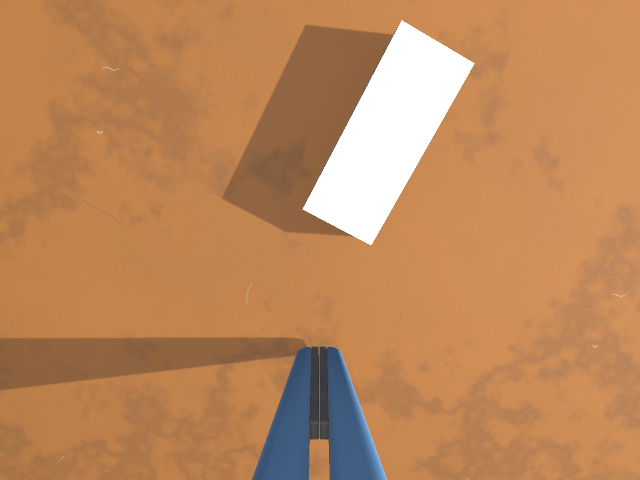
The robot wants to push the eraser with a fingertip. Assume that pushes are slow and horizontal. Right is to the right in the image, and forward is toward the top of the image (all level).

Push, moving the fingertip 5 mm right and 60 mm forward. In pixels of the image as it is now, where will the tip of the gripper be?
(338, 154)

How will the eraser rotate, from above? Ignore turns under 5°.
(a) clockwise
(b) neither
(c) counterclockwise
a
